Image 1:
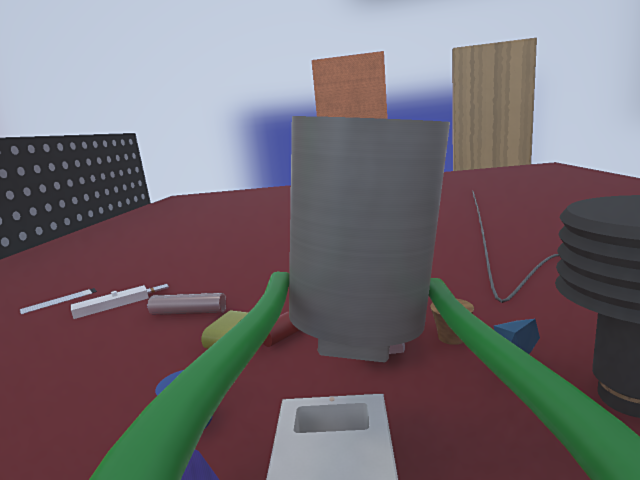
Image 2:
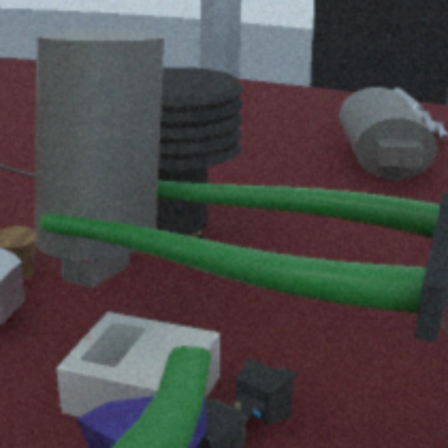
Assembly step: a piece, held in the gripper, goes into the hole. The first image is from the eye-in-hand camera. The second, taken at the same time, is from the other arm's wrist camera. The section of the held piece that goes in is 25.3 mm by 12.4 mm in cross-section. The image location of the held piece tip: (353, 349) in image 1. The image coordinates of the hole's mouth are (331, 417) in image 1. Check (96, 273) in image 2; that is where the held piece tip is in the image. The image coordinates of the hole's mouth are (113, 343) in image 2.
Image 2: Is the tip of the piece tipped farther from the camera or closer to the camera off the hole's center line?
Closer

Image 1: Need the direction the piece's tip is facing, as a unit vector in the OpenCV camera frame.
[-0.04, 0.96, 0.28]

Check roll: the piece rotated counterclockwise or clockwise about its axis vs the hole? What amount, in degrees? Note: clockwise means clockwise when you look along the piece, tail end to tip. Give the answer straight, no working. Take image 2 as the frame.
6° clockwise

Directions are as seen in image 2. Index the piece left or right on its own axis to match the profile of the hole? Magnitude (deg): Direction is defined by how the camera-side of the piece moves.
6° right

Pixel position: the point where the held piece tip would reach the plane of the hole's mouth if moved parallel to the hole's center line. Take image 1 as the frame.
(357, 397)

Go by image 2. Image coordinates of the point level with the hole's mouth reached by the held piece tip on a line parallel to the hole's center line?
(99, 324)

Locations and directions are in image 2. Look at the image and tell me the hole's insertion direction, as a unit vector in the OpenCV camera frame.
[-0.03, 0.89, 0.46]

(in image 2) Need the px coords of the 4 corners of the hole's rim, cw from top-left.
(112, 321), (147, 328), (115, 367), (78, 359)

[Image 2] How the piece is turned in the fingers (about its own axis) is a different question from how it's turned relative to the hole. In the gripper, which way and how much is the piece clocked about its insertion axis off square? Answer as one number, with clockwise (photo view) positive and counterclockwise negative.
7°

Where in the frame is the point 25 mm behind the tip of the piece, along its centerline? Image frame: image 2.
(97, 203)

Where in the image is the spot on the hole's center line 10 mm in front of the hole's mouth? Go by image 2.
(112, 318)

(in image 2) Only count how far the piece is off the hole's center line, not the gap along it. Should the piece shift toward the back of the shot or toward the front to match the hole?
Toward the front

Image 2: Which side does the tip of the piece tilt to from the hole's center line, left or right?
Left

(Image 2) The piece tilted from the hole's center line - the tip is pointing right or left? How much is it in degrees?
4° left

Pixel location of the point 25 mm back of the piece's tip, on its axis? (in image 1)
(357, 287)
